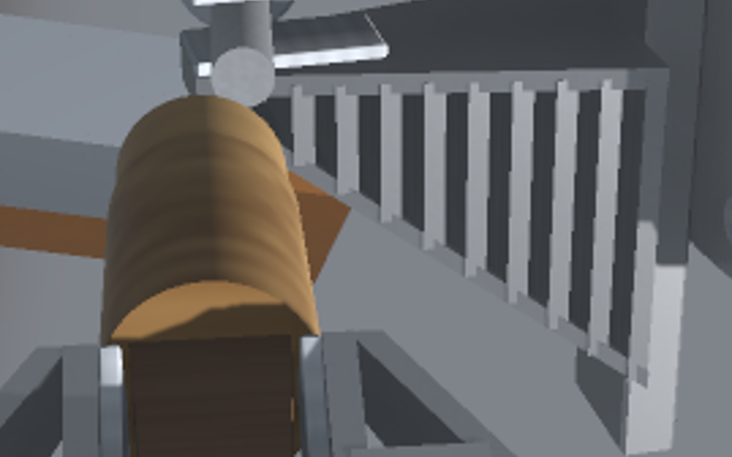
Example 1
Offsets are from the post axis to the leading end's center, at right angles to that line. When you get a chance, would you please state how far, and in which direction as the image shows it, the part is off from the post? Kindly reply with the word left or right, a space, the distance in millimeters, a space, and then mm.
left 3.6 mm
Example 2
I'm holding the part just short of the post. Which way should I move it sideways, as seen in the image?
Right.
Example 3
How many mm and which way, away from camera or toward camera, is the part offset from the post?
0.9 mm away from the camera.
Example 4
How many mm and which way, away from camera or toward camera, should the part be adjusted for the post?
0.9 mm toward the camera.
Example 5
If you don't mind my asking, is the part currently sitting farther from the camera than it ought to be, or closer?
farther
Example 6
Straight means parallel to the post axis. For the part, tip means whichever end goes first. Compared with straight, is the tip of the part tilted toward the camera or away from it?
The tip is tilted 4° away from the camera.
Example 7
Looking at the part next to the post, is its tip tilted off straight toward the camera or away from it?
Its tip is tilted off away from the camera.
